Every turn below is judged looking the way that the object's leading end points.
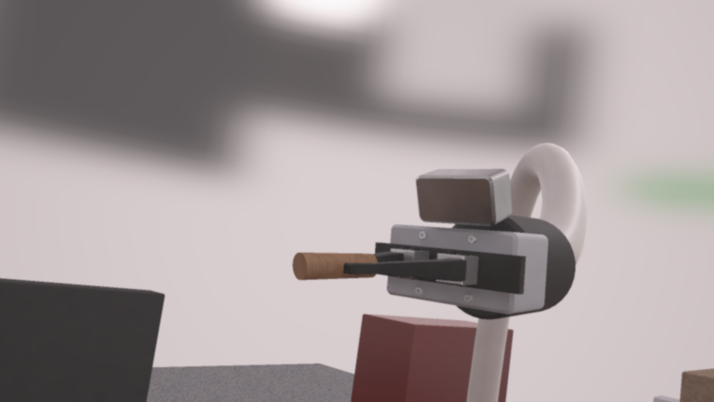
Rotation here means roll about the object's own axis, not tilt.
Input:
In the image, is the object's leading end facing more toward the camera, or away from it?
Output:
toward

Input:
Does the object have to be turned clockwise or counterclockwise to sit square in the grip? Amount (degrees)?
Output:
counterclockwise, 15.1°
